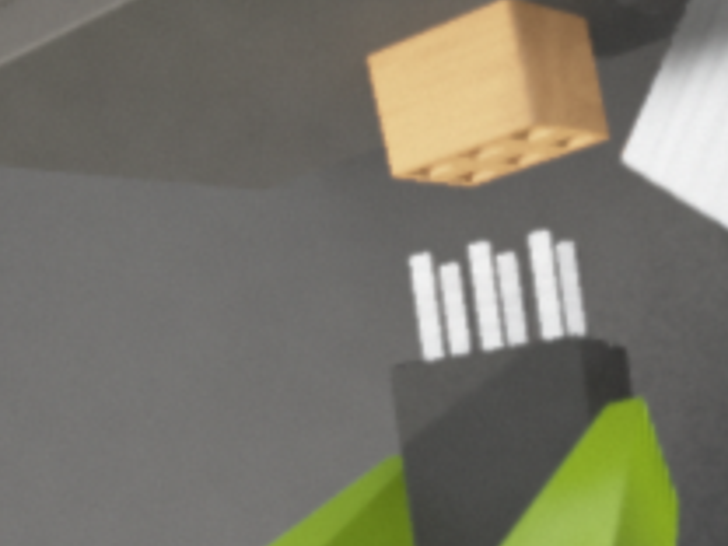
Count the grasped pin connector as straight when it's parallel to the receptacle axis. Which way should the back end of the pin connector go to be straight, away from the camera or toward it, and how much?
Away from the camera, 2 degrees.

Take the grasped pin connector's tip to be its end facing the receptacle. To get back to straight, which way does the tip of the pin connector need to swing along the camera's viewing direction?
Toward the camera

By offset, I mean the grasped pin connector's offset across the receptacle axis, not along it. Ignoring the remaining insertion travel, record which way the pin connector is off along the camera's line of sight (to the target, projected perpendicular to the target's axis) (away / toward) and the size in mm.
Away, 5.7 mm

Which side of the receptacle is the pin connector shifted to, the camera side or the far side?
The far side, 5.7 mm.

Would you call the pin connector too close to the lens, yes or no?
No

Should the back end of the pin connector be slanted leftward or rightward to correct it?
It should be slanted rightward.

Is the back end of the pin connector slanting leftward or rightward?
It slants leftward.

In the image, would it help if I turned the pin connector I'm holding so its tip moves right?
No

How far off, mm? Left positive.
3.0 mm

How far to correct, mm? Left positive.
-3.0 mm

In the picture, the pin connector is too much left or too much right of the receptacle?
Too much left
